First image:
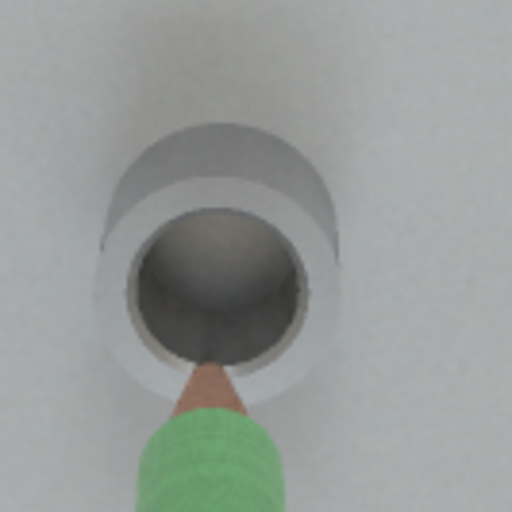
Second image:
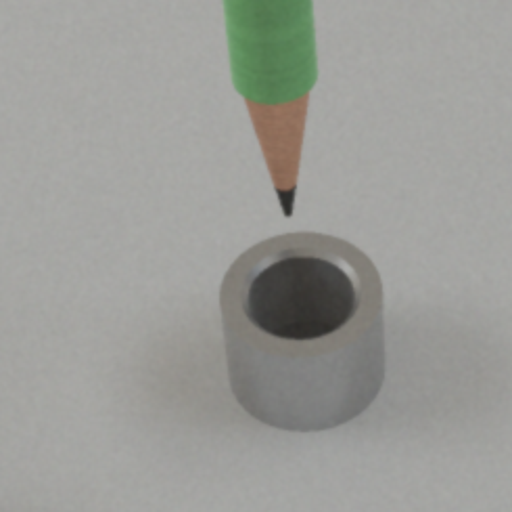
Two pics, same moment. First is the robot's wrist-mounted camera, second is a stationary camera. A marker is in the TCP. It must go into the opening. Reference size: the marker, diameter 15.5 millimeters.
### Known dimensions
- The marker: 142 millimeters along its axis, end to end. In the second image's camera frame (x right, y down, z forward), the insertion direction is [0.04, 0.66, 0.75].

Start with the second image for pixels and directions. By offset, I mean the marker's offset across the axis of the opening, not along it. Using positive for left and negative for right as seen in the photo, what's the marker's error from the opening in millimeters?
+1.3 mm
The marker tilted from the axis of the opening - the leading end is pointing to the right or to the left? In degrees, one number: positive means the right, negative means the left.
+1
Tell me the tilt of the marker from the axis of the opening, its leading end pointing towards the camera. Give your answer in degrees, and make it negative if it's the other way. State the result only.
+2
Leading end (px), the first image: (208, 354)
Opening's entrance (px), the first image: (217, 294)
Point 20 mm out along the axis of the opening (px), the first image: (213, 352)
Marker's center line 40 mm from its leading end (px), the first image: (210, 493)
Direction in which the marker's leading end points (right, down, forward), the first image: [-0.07, -0.26, 0.96]
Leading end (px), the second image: (288, 214)
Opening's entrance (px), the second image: (300, 293)
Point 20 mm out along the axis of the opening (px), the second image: (295, 225)
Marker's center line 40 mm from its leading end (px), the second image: (272, 55)
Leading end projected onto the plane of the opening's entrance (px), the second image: (294, 295)
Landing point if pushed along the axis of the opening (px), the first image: (214, 285)
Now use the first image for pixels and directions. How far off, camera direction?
1.2 mm too close to the camera.
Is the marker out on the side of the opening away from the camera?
No
